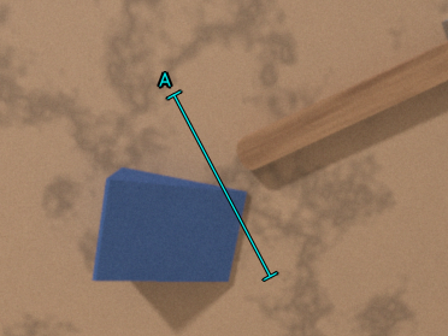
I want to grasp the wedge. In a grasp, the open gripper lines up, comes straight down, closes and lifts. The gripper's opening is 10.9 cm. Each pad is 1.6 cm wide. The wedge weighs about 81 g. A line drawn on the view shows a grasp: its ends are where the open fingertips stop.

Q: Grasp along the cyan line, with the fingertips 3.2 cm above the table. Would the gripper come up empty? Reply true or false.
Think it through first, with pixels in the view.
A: Open fingertips: (174, 95) and (270, 276)
Way in: clear.
Between the pads: nothing. They close 2.0 cm short of it.
Answer: true
